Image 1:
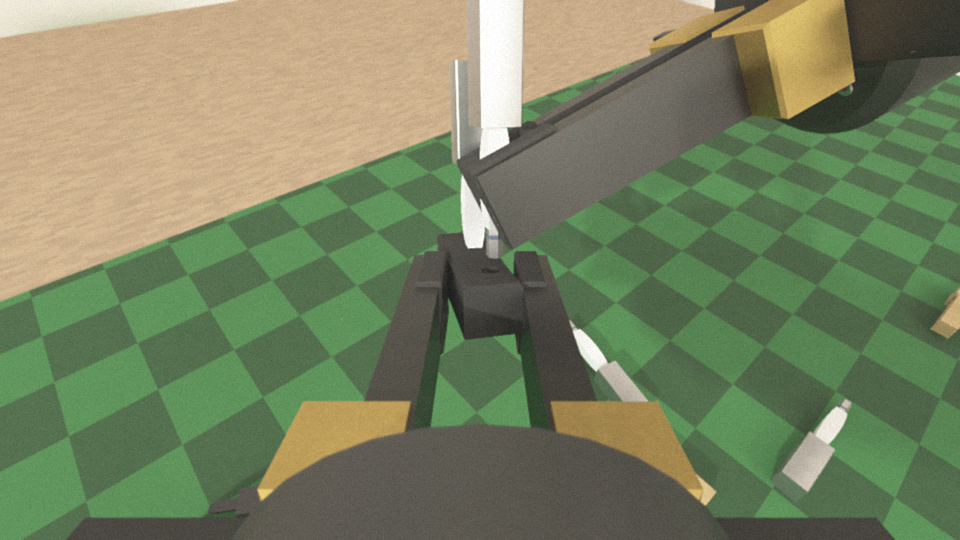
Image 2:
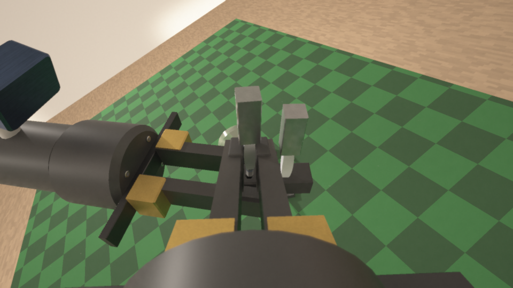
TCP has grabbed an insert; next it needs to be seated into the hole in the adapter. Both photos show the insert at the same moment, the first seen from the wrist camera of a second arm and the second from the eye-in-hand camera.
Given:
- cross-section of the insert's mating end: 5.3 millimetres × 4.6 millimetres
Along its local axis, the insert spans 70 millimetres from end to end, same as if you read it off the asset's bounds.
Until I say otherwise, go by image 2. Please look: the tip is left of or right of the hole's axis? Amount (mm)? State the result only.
Right, 0.5 mm

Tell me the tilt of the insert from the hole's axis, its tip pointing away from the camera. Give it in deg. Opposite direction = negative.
0

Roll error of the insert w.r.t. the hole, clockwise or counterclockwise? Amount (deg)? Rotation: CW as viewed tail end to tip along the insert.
Unclear from this view: somewhere between 14° clockwise and 17° counterclockwise. A closer look or another angle would help.

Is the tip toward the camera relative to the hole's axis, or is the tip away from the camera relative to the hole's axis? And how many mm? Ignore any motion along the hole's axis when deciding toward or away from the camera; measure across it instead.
Toward, 1.6 mm

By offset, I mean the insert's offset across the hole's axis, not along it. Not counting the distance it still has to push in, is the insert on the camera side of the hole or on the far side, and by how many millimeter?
On the camera side, 1.6 mm.

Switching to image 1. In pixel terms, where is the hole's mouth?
(490, 270)

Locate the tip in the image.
(495, 256)

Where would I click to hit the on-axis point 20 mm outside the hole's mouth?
(490, 206)

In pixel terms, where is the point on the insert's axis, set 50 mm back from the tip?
(494, 80)

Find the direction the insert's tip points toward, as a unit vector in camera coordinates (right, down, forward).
[0.01, 0.94, 0.34]

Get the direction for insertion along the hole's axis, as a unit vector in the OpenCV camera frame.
[0.01, 0.94, 0.34]

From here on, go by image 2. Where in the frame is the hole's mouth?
(249, 175)

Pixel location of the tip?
(249, 173)

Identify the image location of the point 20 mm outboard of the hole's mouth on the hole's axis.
(248, 158)

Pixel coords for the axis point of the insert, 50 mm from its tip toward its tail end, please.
(248, 122)

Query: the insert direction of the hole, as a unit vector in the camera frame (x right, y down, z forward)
[-0.01, 0.66, 0.75]

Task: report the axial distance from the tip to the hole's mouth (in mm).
4.3 mm

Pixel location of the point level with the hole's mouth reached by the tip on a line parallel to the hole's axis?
(249, 177)

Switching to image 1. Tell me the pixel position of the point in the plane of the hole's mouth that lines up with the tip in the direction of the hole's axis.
(495, 269)

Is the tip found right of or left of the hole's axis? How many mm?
Right, 1.4 mm

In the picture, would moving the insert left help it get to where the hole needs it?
Yes
